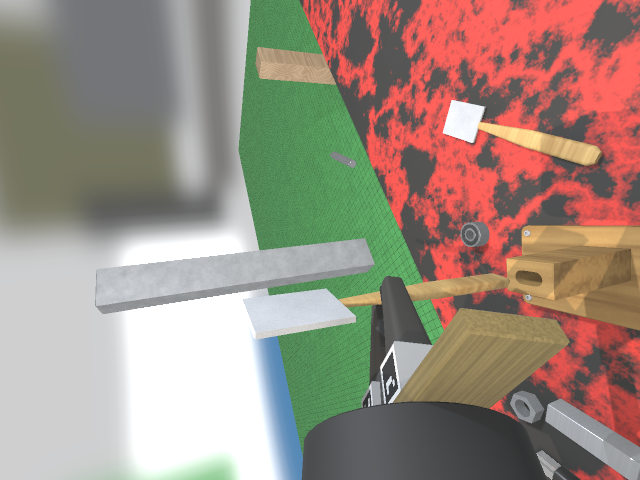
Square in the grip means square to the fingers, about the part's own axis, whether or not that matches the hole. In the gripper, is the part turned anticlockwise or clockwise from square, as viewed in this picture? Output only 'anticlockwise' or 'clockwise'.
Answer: anticlockwise
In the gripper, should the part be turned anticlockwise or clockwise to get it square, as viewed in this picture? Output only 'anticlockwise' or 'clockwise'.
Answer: clockwise
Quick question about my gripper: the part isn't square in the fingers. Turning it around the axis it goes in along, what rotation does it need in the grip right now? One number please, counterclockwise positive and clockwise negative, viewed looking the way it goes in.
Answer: -29°
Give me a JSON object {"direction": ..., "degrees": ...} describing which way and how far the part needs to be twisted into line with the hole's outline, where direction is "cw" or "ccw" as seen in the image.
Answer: {"direction": "ccw", "degrees": 10}
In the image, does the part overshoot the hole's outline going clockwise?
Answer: Yes.
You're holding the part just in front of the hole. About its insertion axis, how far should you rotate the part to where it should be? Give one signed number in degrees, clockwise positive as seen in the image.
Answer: -10°
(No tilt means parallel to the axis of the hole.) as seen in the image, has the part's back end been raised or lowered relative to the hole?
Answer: it's been raised.
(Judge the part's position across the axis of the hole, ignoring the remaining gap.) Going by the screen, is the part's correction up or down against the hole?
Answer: The correction is down on the screen.
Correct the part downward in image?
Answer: Yes
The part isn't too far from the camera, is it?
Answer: Yes, it is.
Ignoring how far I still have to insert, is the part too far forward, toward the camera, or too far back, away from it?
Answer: It's too far back.
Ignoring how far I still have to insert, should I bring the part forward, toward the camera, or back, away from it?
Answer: I should bring it forward.
